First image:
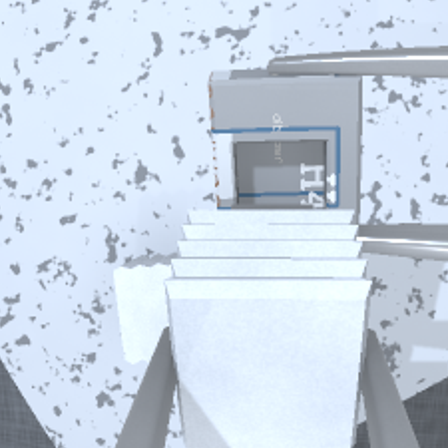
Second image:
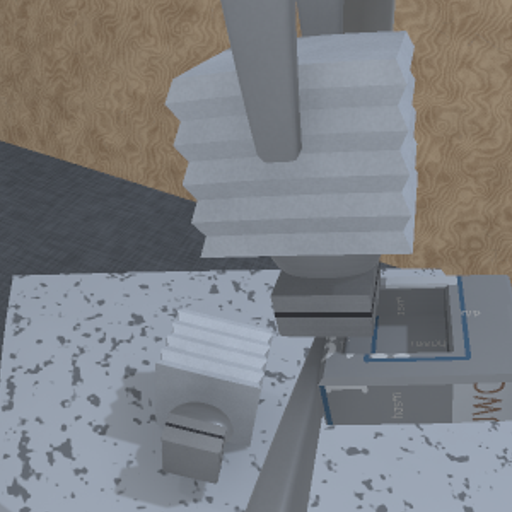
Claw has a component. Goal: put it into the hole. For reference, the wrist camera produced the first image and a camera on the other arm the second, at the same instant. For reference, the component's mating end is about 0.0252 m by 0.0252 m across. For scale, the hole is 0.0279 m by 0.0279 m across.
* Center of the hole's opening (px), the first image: (281, 186)
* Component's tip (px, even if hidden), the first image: (272, 238)
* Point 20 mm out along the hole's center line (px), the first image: (282, 213)
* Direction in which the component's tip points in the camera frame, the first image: [0.04, -0.50, 0.86]
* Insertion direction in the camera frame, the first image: [0.02, -0.50, 0.86]
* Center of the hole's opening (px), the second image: (396, 316)
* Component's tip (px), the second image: (333, 309)
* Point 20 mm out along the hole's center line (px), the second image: (392, 253)
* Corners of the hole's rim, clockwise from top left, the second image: (350, 287), (444, 285), (449, 349), (339, 351)
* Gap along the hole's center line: 0.3 mm
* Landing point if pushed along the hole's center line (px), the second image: (333, 310)
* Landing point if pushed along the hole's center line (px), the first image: (272, 238)
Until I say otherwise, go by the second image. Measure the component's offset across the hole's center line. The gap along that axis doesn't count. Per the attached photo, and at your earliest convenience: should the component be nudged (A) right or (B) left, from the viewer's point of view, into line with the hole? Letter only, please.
A
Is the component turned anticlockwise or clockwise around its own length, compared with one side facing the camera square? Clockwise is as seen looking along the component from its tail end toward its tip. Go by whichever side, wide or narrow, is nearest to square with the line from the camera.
Clockwise
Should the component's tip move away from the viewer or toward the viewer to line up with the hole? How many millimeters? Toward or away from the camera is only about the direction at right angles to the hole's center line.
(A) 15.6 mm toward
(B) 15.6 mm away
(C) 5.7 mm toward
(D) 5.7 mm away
C
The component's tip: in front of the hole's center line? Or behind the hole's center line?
Behind
